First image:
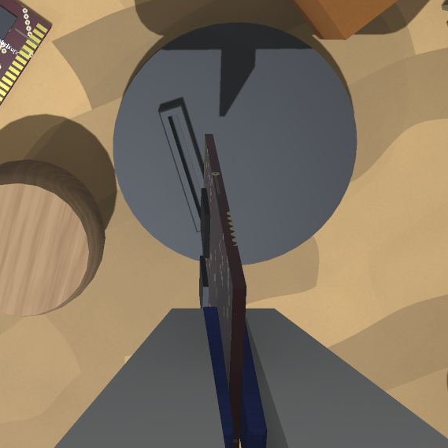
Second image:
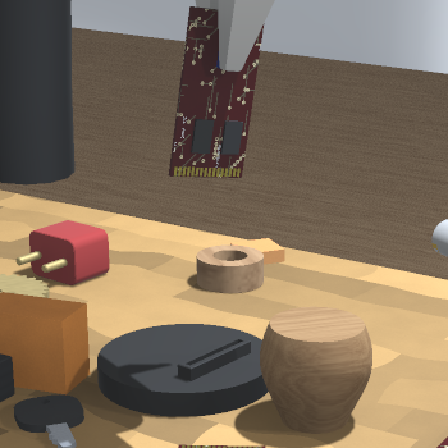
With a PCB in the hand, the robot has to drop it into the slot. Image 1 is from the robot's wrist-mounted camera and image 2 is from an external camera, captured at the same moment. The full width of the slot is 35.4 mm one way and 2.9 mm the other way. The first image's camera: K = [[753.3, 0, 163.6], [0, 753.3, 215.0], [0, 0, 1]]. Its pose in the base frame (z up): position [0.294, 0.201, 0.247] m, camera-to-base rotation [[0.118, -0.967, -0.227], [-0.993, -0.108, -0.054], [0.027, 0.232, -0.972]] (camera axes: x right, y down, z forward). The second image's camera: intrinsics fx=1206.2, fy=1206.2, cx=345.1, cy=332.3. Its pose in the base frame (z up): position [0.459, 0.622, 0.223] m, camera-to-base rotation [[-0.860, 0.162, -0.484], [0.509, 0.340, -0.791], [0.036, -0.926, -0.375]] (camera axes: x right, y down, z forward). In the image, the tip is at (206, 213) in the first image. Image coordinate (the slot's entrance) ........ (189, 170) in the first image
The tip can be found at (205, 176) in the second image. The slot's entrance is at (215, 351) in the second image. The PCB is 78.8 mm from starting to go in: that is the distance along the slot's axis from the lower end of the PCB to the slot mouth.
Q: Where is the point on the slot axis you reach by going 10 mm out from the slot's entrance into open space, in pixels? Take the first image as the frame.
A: (191, 175)
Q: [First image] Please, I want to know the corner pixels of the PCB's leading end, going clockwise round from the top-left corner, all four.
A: (204, 133), (212, 133), (208, 287), (201, 287)
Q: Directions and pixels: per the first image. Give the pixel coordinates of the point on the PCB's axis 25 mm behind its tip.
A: (214, 266)
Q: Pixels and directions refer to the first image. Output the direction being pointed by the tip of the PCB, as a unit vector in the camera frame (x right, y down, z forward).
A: [0.00, -0.37, 0.93]
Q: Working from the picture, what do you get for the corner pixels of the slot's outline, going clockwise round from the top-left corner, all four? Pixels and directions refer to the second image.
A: (185, 363), (238, 339), (243, 340), (190, 365)
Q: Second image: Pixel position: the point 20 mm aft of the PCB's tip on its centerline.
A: (212, 128)
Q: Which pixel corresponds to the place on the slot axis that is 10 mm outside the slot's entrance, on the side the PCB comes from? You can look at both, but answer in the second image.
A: (215, 330)
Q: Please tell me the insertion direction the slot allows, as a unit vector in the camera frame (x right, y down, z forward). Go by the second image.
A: [-0.04, 0.93, 0.38]
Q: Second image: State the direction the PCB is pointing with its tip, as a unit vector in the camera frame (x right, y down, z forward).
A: [-0.17, 0.94, 0.31]
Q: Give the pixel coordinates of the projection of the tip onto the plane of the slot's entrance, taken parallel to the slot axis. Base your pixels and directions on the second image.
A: (207, 355)
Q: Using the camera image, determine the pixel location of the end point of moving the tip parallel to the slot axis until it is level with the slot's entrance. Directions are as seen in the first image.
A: (185, 154)
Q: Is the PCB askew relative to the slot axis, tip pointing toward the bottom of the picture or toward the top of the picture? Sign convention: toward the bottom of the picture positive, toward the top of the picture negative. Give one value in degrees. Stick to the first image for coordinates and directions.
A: -8
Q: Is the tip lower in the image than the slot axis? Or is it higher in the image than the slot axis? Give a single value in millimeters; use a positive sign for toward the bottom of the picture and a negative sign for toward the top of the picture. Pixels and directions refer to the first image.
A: -5
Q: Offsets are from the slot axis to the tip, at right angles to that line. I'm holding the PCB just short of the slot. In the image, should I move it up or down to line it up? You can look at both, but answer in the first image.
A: down
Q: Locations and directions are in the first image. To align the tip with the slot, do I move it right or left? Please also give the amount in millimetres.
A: 1 mm right
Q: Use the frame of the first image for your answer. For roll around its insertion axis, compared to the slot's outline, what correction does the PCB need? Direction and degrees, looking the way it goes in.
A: Counterclockwise 18°
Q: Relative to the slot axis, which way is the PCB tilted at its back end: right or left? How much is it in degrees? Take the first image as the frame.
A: 2 degrees left
